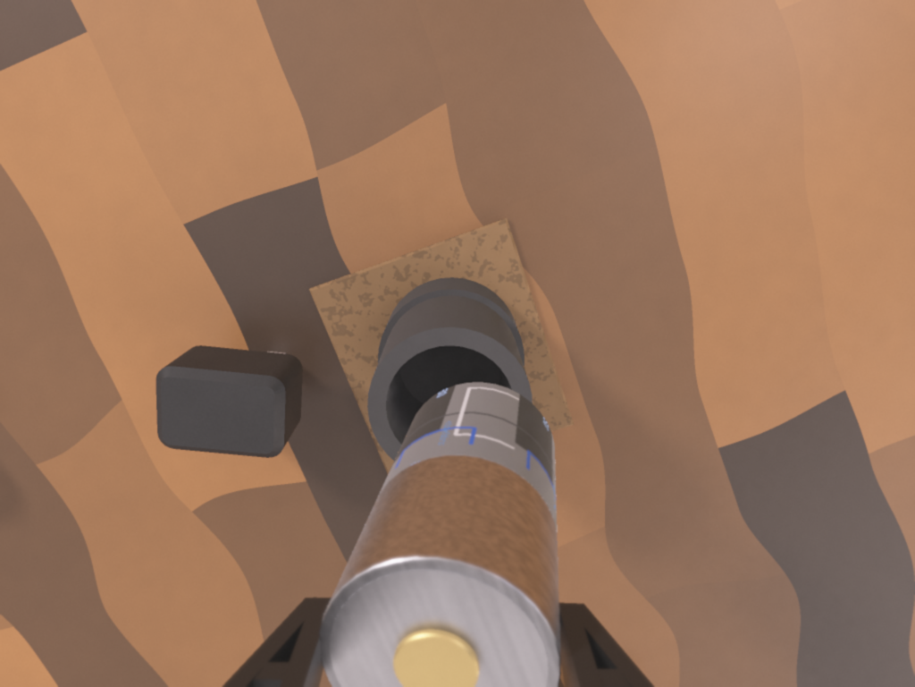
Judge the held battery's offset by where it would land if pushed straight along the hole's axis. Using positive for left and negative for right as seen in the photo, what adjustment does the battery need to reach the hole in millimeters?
+7.0 mm

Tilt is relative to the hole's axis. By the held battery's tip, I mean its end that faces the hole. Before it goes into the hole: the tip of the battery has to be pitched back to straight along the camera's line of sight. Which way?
Away from the lens

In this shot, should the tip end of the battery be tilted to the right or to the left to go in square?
It should be tilted to the left.

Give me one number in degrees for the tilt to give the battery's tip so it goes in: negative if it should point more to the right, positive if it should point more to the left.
+8°

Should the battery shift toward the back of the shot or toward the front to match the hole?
Toward the front

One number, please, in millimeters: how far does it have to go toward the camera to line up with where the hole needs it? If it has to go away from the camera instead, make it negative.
+0.7 mm

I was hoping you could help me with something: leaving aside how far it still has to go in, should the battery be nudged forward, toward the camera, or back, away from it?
forward
